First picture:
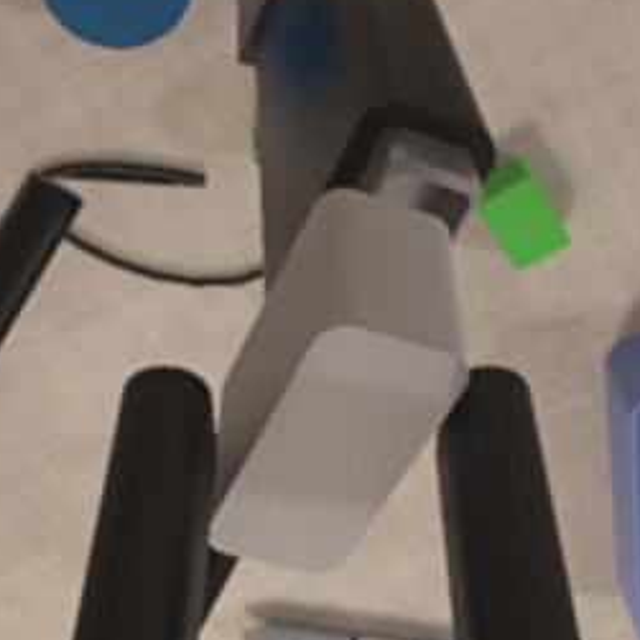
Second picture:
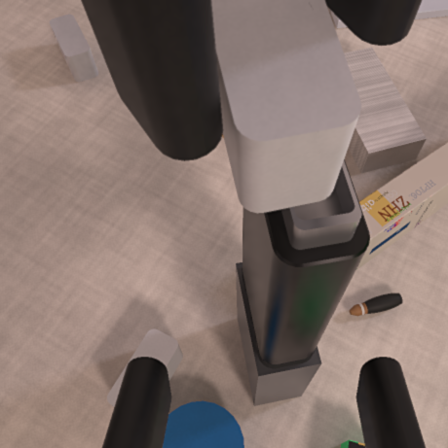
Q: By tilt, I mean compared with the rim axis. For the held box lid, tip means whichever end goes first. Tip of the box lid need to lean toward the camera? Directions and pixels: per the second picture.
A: Yes
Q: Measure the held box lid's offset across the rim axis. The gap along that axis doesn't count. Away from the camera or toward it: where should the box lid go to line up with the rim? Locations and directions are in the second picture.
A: Away from it
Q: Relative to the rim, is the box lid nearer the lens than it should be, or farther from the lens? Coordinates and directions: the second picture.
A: Nearer
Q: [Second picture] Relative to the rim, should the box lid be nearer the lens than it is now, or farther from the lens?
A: Farther
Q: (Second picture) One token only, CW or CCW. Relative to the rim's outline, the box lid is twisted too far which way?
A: CCW
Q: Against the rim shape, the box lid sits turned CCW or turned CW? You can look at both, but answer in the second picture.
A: CCW
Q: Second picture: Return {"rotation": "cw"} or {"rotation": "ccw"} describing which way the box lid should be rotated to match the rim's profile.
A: {"rotation": "cw"}
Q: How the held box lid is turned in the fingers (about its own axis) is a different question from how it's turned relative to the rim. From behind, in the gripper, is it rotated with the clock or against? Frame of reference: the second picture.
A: with
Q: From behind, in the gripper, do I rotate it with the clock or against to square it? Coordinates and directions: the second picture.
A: against
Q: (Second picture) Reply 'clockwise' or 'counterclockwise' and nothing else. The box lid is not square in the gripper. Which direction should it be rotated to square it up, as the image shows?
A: counterclockwise
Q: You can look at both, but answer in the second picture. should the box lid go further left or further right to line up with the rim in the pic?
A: further right
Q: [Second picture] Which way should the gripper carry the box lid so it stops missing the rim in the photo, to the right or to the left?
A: It should carry it to the right.
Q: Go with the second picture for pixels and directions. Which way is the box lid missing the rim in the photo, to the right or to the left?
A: It's missing it to the left.
